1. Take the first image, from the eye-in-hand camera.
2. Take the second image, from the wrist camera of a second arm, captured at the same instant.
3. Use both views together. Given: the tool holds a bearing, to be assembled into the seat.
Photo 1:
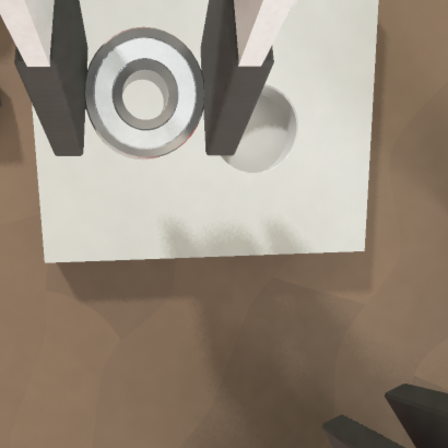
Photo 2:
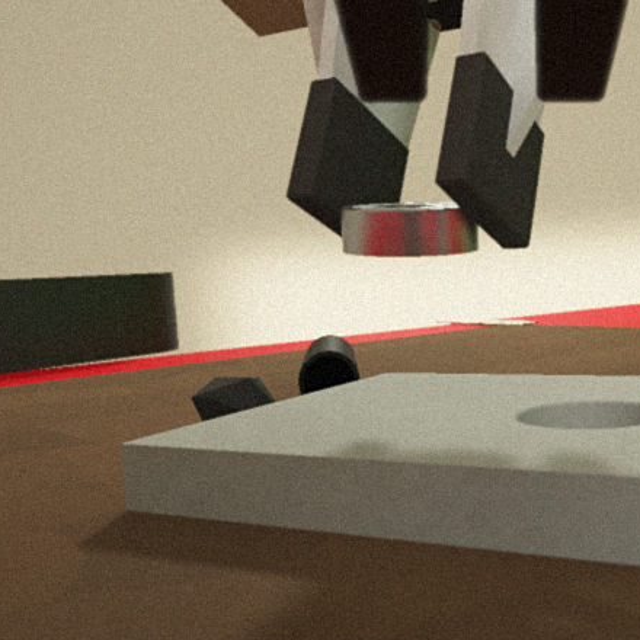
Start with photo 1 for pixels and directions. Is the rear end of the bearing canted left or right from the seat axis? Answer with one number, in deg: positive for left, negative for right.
-4.7
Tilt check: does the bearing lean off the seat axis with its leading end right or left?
left
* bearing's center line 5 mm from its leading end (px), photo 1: (144, 97)
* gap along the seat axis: 27 mm
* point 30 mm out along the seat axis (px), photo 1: (298, 100)
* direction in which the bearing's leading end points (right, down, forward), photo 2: [0.01, 0.98, 0.21]
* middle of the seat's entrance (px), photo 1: (255, 129)
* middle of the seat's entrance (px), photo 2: (591, 413)
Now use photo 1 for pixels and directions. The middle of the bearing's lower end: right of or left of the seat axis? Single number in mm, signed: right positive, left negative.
-32
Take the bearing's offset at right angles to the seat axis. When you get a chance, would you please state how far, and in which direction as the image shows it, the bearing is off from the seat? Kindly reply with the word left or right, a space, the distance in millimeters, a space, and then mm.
left 32 mm
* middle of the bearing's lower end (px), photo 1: (142, 102)
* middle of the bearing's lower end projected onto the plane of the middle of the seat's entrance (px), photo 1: (143, 128)
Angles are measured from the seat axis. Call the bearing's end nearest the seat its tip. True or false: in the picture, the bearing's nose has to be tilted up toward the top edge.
False
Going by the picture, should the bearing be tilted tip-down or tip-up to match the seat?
tip-down
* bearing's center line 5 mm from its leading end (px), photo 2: (410, 220)
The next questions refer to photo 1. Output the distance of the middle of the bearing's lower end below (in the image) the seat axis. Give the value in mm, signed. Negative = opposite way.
0
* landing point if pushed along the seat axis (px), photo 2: (420, 406)
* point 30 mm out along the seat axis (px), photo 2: (585, 223)
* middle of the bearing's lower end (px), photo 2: (411, 250)
